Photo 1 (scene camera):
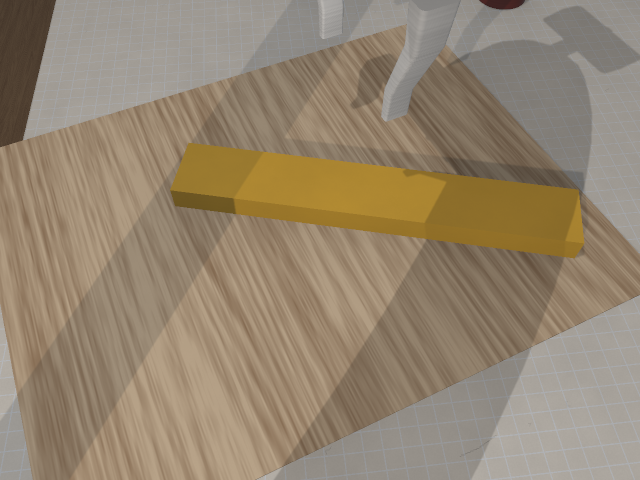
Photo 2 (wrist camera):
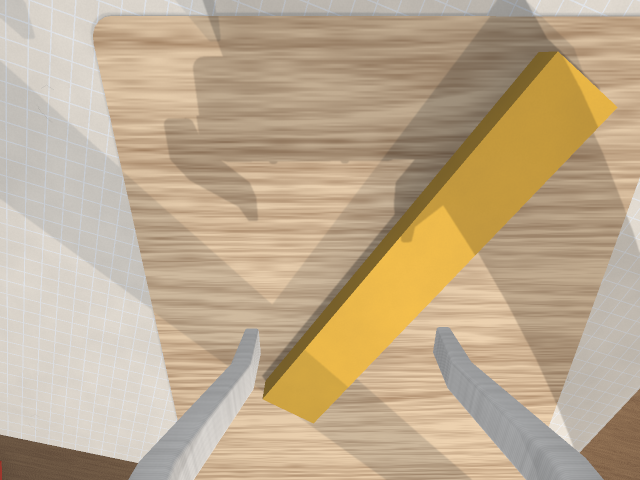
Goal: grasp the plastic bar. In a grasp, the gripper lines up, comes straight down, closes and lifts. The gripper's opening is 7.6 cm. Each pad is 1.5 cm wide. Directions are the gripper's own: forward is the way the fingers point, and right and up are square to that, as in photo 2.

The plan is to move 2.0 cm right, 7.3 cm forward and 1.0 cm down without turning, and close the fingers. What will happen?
A finger hits the plastic bar on the way in.
